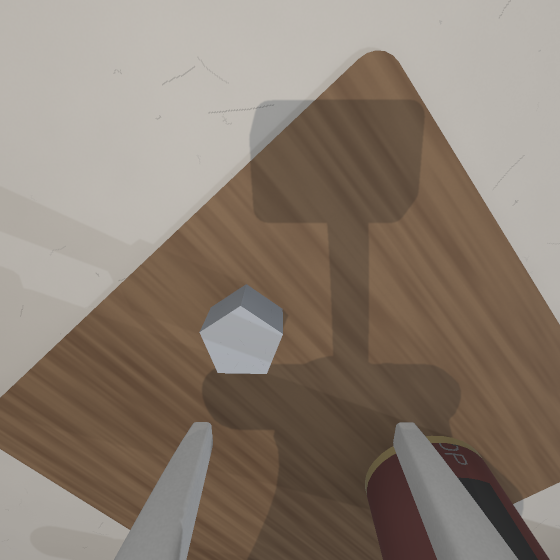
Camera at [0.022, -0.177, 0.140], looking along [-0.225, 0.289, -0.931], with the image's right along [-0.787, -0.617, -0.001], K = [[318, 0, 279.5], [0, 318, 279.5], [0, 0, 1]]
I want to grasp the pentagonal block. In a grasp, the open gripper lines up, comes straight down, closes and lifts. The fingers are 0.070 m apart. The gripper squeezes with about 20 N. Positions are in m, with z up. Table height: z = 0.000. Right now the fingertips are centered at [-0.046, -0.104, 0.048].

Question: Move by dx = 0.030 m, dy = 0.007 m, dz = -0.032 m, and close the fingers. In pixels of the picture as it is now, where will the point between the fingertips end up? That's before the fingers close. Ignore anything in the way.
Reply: [239, 356]

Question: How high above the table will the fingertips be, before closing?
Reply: 0.016 m

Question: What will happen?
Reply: It's held firmly, and lifts cleanly.
